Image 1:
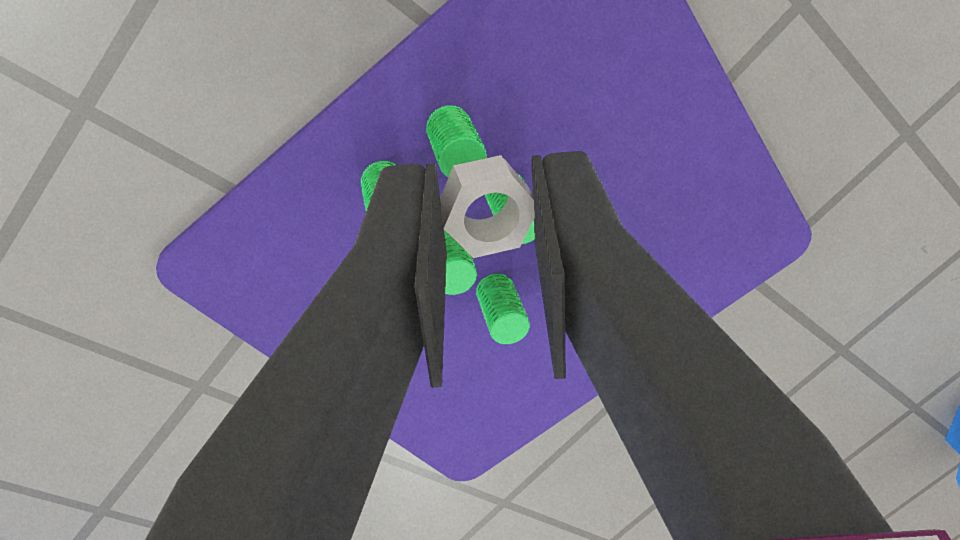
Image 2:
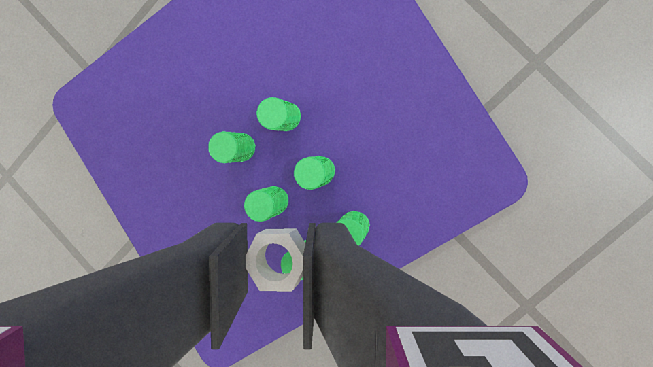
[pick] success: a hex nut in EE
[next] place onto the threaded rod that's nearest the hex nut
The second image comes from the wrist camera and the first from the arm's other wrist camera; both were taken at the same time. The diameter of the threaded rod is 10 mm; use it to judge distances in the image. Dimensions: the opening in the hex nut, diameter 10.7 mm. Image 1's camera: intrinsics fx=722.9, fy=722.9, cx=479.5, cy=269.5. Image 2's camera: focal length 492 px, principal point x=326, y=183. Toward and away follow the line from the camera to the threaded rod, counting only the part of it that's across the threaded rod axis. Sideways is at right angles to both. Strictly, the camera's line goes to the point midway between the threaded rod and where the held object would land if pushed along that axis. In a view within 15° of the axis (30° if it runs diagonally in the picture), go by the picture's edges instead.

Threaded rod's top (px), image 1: x=463, y=160
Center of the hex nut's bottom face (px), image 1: x=482, y=195
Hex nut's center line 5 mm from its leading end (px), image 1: x=487, y=208
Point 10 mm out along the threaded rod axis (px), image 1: x=473, y=183
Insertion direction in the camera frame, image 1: [-0.21, -0.56, 0.80]
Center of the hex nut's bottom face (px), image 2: x=282, y=255
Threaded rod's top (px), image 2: x=295, y=265
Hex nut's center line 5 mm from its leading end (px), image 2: x=277, y=259
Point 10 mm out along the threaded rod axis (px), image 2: x=286, y=273
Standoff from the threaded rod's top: 0.73 cm
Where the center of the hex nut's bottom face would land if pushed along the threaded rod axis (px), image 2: x=289, y=250
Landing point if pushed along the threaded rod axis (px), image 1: x=474, y=178

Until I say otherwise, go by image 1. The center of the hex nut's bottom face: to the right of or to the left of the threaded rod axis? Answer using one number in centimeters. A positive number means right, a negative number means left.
0.05

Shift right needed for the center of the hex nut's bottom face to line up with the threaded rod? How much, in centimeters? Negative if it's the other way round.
-0.05

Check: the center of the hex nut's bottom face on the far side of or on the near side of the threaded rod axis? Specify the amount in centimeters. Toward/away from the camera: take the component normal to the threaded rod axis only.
Far side, 0.49 cm

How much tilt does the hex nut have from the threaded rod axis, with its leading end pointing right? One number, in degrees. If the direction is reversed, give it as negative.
0.0
